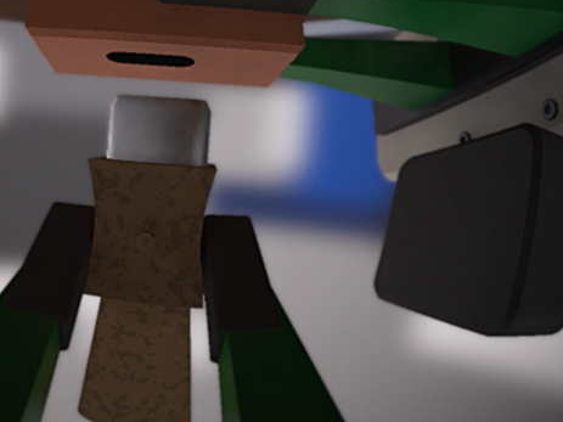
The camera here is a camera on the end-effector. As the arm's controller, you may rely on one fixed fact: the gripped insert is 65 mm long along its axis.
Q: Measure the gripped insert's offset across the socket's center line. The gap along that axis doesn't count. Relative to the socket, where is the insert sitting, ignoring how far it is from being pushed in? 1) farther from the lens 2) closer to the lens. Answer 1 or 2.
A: 2
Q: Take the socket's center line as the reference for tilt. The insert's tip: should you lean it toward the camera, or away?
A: away
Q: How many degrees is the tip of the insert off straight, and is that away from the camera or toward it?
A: 10.1°, toward the camera
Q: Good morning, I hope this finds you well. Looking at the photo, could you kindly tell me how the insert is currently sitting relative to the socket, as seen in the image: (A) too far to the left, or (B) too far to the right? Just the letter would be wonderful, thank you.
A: B
